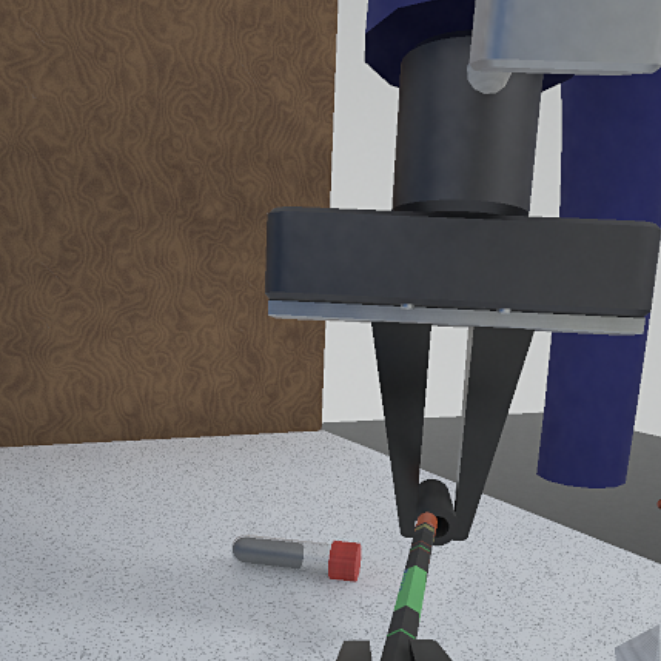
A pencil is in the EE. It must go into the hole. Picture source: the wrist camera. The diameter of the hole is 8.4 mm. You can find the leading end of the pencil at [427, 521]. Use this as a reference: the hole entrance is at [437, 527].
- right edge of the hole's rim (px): [448, 525]
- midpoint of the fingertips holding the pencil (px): [389, 646]
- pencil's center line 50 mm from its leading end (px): [417, 565]
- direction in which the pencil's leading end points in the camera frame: [0.18, -0.23, 0.95]
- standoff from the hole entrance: 5.4 mm
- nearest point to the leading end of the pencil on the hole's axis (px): [438, 532]
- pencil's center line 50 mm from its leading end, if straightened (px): [436, 577]
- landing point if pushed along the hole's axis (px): [426, 516]
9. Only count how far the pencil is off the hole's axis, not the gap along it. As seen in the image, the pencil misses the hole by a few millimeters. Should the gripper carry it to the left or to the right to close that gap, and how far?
To the right, 3.4 mm
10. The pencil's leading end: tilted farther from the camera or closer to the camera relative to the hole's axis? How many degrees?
farther, 5.5°
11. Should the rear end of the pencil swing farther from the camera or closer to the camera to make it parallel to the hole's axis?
farther
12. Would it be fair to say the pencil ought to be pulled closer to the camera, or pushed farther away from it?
pushed
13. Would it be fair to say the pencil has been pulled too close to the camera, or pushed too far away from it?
pulled
